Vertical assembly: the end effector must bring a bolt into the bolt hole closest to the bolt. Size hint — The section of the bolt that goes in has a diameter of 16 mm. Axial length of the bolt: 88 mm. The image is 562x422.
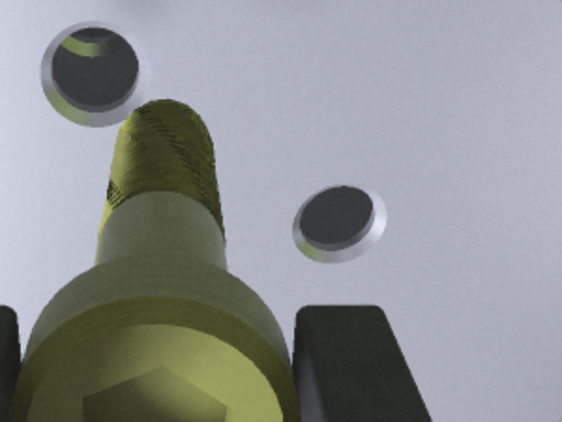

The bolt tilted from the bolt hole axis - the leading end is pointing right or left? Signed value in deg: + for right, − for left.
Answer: 4
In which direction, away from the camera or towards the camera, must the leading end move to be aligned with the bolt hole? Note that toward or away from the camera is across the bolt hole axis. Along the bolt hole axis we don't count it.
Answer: away
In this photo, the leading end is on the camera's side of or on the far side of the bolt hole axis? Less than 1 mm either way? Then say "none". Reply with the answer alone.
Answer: camera's side
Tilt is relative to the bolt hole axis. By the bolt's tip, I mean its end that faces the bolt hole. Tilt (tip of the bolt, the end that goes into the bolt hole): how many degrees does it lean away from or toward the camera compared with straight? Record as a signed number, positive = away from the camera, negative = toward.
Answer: 15°
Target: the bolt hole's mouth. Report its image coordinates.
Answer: (95, 76)
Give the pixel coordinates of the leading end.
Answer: (164, 148)
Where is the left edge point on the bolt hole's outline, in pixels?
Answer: (51, 80)
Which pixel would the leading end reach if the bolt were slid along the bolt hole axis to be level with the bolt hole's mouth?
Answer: (152, 62)
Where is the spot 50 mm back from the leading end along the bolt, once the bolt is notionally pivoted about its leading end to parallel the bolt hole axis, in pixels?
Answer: (193, 354)
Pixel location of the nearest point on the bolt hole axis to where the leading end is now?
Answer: (100, 164)
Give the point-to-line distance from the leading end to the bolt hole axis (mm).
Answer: 10.7 mm
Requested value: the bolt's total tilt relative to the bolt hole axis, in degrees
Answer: 15°
